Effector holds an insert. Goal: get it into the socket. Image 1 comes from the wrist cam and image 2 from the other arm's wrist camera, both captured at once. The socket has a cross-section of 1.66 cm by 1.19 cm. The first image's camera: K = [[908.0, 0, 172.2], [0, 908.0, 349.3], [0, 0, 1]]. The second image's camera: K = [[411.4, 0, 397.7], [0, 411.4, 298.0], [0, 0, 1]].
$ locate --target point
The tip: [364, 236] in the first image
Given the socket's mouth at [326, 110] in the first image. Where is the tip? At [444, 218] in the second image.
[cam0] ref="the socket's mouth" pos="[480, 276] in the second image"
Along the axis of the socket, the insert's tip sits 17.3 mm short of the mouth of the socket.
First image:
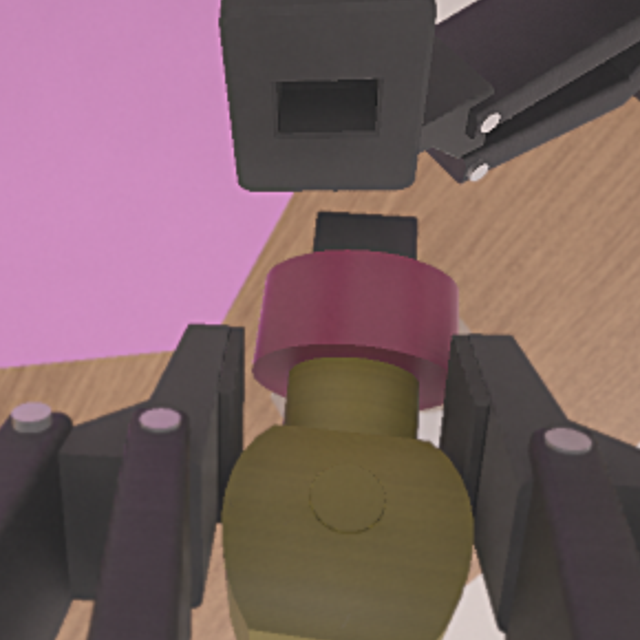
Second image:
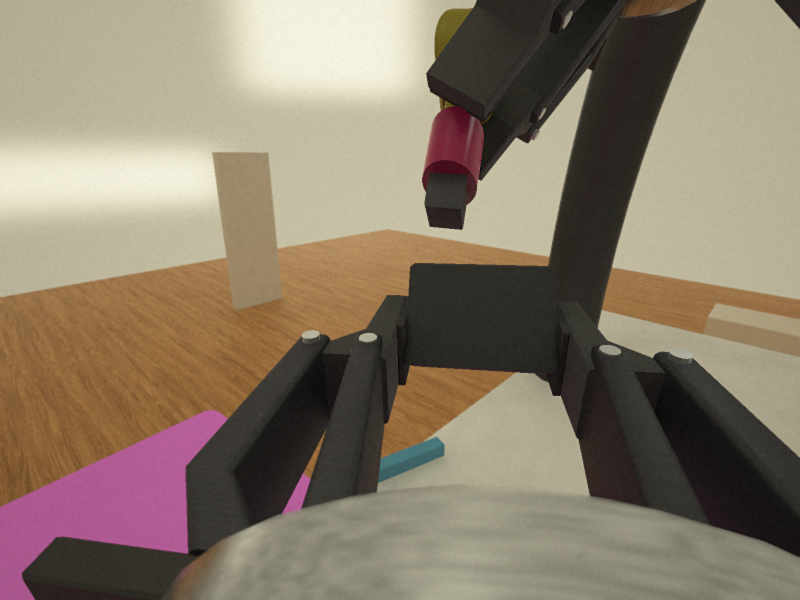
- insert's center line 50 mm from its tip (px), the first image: [344, 500]
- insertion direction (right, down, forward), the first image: [0.10, -0.86, 0.50]
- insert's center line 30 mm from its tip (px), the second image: [457, 137]
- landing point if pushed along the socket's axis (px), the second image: [441, 270]
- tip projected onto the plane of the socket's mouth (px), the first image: [364, 159]
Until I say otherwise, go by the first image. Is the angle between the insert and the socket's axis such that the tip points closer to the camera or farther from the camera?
farther
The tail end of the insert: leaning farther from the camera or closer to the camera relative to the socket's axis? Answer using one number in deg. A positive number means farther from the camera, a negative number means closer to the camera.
-6
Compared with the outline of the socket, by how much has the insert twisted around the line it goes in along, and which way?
Clockwise, 2°.
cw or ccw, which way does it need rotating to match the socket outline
ccw
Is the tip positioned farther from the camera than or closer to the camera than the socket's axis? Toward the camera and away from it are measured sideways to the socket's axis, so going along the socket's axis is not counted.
farther
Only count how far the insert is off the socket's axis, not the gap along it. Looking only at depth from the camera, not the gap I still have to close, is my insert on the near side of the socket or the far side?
It's on the far side.
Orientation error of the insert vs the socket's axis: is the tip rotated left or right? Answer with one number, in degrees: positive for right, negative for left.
+3
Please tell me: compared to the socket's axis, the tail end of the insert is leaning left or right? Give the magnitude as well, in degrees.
left, 3 deg
